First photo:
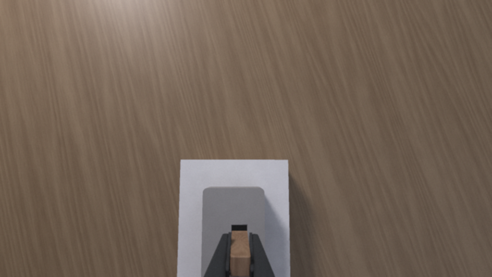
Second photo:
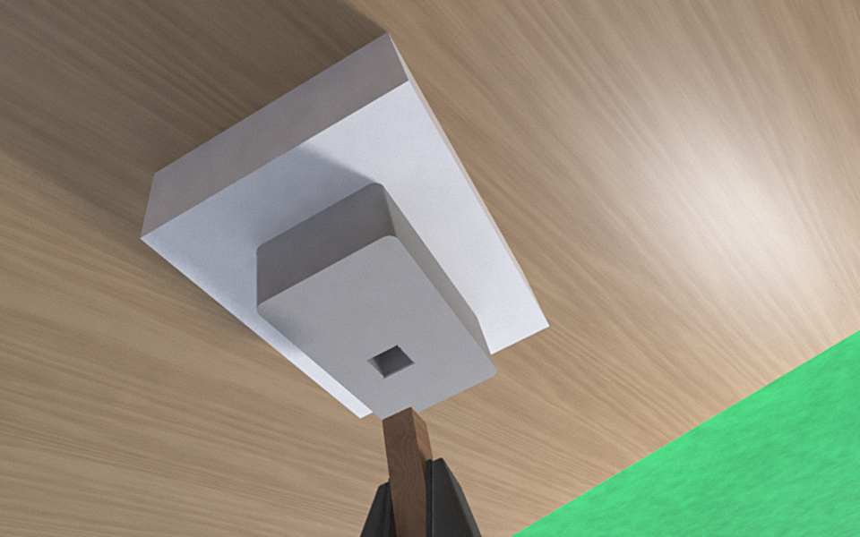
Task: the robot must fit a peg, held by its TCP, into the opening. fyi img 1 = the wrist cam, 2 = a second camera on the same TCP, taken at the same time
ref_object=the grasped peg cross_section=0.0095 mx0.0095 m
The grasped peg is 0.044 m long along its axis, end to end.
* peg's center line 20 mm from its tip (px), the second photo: (414, 482)
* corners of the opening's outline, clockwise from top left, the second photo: (366, 361), (397, 345), (413, 363), (384, 377)
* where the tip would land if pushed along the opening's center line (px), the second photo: (391, 363)
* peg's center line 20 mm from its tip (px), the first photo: (239, 249)
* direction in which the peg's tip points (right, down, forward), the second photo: [-0.17, -0.62, 0.77]
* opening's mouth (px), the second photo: (390, 362)
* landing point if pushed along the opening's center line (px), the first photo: (239, 231)
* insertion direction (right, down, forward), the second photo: [-0.21, -0.66, 0.72]
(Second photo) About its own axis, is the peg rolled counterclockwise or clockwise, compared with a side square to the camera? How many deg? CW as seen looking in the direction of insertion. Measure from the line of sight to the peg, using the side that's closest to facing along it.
22° counterclockwise
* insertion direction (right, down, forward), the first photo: [-0.02, 0.13, 0.99]
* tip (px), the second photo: (404, 420)
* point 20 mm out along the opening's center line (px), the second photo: (401, 415)
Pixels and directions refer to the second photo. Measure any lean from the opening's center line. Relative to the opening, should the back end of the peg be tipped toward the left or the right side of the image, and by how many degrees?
Toward the right side, 2 degrees
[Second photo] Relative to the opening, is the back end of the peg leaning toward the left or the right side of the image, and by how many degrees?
Toward the left side, 2 degrees
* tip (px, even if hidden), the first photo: (239, 238)
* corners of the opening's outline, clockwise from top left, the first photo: (231, 225), (247, 225), (247, 241), (231, 241)
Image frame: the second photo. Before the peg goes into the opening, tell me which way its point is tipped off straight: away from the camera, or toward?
Away
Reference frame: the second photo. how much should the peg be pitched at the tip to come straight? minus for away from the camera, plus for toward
+4°
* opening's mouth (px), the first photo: (239, 233)
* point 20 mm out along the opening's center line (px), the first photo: (239, 239)
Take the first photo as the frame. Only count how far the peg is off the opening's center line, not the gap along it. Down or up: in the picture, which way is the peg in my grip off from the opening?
up
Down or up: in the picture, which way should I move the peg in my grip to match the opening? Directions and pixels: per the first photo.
down
